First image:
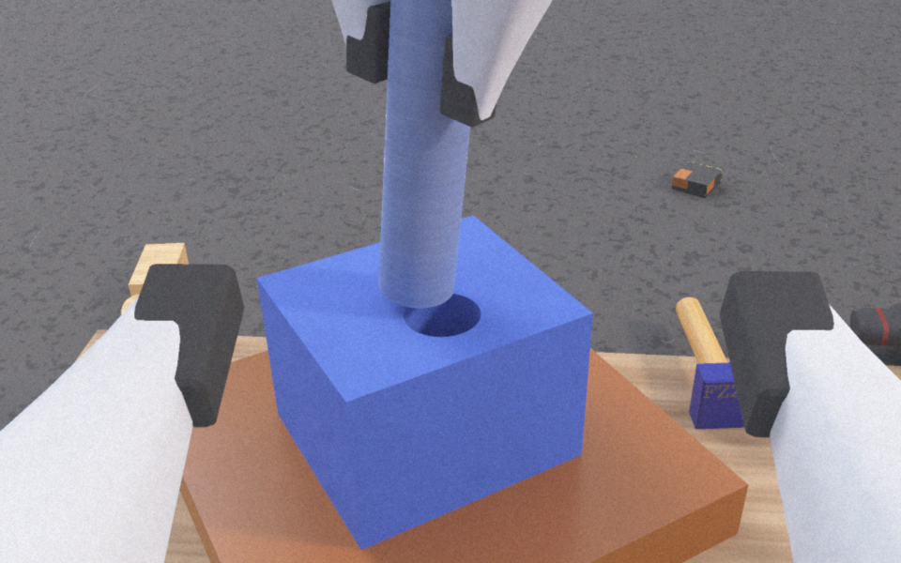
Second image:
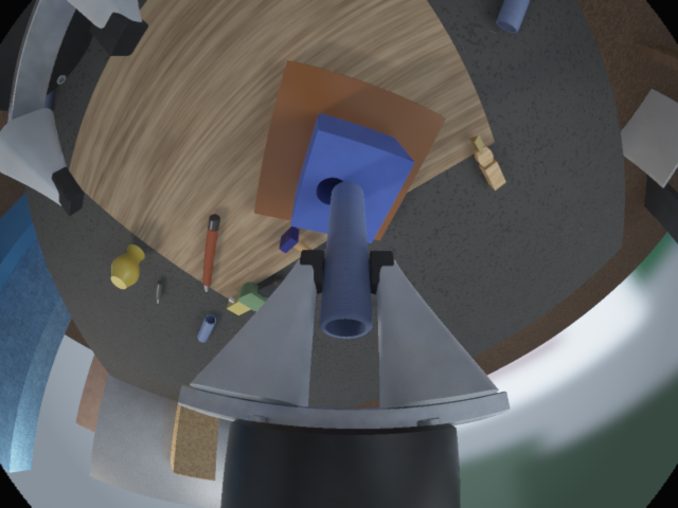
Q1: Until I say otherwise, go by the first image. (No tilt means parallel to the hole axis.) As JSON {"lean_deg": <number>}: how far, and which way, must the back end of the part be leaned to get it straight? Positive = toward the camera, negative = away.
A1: {"lean_deg": -2}
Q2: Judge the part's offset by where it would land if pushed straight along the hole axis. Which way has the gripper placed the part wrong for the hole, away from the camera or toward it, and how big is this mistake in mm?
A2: Away from the camera, 6 mm.
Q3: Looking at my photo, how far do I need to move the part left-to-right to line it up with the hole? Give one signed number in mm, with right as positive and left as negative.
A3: +6 mm
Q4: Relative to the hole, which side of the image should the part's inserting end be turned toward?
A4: Right
